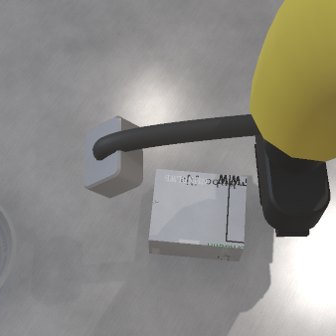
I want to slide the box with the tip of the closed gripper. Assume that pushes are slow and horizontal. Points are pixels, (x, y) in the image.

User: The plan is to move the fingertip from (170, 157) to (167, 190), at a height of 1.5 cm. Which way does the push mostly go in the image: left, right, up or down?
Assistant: down

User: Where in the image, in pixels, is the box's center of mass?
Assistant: (197, 215)

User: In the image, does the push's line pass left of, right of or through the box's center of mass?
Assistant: Left of it

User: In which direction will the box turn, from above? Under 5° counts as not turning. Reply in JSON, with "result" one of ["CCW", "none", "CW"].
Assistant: {"result": "CCW"}
